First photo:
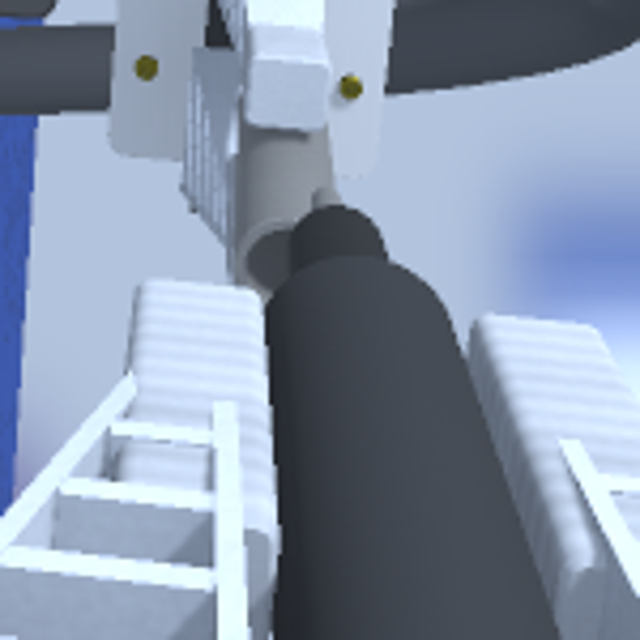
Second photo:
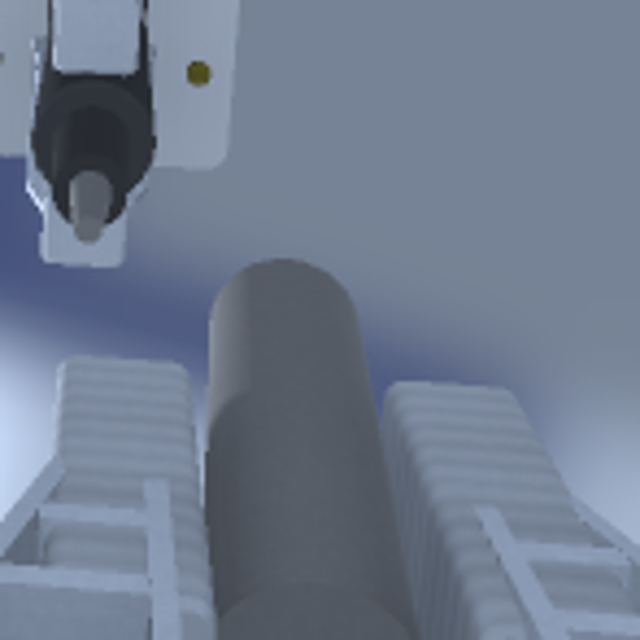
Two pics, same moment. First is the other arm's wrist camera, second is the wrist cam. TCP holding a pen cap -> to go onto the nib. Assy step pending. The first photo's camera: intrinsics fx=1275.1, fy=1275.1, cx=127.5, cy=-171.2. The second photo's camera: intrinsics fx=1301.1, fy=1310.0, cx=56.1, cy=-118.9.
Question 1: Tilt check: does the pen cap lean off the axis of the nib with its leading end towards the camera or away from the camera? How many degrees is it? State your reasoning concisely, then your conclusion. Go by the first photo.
Leading end at (288, 268)
30 mm back along its center line: (283, 149)
If it were straight, that would be at (276, 165)
The difference has a component of 15.5 px towards the camera
At about 6.7 px/mm, that's 15.5 / 6.7 = 2.3 mm
Its rear end leans asin(2.3 / 30) = 4° that way, so its leading end points away from the camera
Answer: 4 degrees away
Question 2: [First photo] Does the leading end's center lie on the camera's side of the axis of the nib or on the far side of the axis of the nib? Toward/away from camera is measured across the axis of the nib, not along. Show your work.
The first photo: leading end at (288, 268), nib at (326, 200)
The second photo: leading end at (284, 327), nib at (88, 230)
Let g be the gap along the axis, d the offset away from the first photo's camera, and s the offset to the right in the first photo
s ≈ -5.2 mm
In the first photo it looks -7.0 mm out along the axis: 0.42 g - 0.9 d - 0.04 s = -7.0
In the second photo it looks 7.3 mm out along the axis: 0.4 g + 0.23 d + 0.89 s = 7.3
Solving: g = 19.9 mm, d = 17.3 mm
Answer: far side
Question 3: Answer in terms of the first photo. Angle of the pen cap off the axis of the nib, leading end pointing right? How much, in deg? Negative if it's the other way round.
-2
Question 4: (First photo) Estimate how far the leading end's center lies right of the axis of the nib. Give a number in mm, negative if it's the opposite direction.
-5.2
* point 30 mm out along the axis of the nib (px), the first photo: (305, 95)
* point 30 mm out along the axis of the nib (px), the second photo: (80, 377)
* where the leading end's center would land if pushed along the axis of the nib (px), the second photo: (260, 234)
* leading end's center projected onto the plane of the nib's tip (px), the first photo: (299, 363)
